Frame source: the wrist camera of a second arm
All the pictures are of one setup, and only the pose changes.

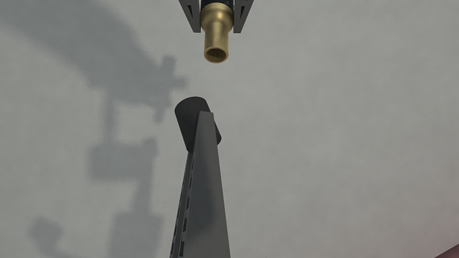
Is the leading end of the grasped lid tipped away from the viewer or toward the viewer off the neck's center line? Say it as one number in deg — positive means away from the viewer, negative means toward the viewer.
8.9
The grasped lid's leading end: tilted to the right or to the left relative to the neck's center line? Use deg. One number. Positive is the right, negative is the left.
-19.6
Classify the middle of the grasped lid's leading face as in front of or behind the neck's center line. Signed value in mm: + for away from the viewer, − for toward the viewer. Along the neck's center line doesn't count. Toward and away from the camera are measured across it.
17
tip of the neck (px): (216, 55)

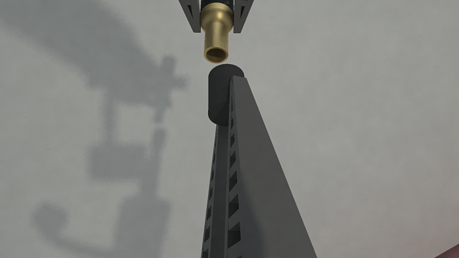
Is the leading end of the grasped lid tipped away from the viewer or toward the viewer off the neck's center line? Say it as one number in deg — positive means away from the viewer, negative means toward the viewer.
9.5
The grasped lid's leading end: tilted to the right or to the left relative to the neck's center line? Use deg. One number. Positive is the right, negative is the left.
-2.0
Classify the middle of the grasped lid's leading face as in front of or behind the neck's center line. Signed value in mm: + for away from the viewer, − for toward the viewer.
2
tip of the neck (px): (216, 55)

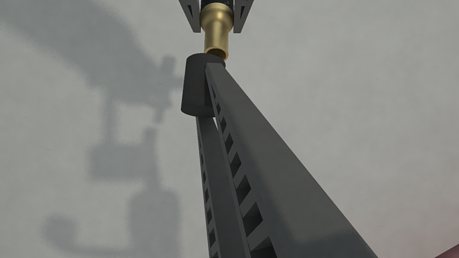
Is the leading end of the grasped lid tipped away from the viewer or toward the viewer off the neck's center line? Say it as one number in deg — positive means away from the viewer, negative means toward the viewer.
-12.9
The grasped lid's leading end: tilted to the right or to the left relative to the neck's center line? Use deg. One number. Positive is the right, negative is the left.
2.7
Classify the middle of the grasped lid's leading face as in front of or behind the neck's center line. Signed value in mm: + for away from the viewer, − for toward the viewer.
-8
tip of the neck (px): (216, 55)

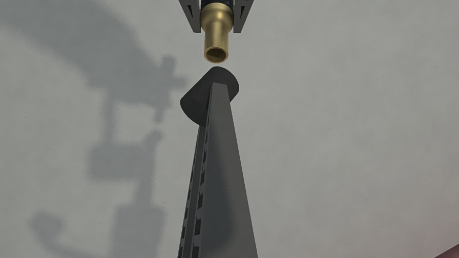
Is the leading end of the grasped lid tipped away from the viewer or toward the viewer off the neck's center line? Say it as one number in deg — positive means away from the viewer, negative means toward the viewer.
9.0
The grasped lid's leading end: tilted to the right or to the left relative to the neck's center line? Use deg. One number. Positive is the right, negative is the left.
32.1
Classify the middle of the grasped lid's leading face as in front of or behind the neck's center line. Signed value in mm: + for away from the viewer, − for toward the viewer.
2
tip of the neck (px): (216, 55)

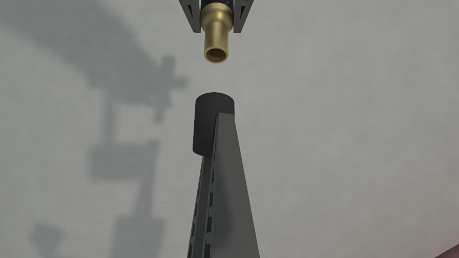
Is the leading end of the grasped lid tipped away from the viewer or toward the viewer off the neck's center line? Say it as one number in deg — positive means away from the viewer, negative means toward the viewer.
0.0
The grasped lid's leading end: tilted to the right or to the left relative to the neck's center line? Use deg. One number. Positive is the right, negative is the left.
0.0
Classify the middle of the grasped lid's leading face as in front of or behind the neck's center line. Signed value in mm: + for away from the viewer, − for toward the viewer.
0
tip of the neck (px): (216, 55)

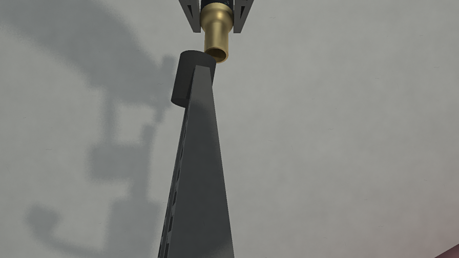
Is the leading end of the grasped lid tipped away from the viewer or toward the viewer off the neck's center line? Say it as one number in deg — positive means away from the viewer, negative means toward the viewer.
-15.8
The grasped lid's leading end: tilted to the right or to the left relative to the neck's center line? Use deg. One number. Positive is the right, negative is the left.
7.4
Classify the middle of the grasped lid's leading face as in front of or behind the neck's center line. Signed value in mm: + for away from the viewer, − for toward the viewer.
-2
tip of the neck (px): (216, 55)

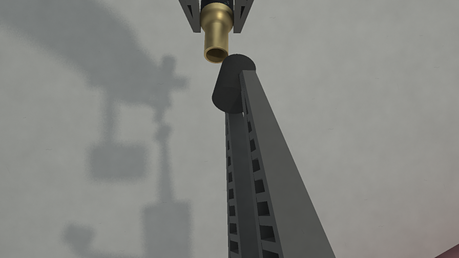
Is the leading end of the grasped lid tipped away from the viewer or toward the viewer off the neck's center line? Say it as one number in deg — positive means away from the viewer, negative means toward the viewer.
10.7
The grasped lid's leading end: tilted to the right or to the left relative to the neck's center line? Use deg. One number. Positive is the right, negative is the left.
10.6
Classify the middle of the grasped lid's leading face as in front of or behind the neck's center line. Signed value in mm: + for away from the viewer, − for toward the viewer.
3
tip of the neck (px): (216, 55)
